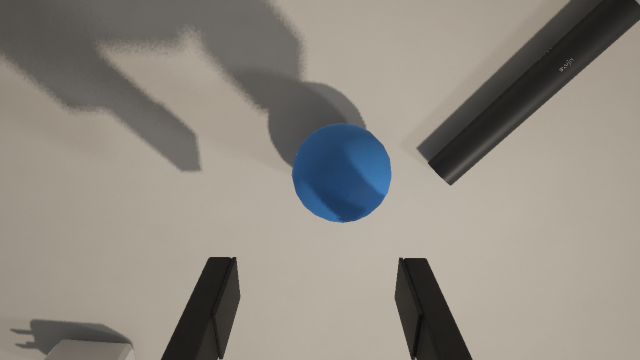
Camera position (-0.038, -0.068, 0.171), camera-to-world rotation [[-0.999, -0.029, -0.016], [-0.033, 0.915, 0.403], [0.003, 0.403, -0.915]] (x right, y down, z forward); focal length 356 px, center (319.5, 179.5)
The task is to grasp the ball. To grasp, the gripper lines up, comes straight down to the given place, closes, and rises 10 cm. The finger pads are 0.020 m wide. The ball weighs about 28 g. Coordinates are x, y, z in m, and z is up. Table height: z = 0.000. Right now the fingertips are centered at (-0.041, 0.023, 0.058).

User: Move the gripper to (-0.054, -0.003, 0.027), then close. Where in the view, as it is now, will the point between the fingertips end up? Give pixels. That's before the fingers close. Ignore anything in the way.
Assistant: (348, 184)

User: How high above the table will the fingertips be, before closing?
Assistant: 0.027 m

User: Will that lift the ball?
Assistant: Yes.

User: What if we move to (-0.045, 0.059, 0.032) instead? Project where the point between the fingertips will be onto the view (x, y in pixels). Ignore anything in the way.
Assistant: (324, 300)

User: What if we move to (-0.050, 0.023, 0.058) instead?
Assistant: (342, 278)

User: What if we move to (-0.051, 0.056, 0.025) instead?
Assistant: (336, 286)

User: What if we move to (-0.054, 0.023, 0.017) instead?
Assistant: (344, 224)

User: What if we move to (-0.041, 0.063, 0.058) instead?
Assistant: (314, 349)

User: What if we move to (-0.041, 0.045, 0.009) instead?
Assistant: (316, 249)

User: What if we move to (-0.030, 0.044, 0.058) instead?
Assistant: (290, 315)

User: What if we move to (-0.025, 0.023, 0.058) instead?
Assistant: (277, 276)
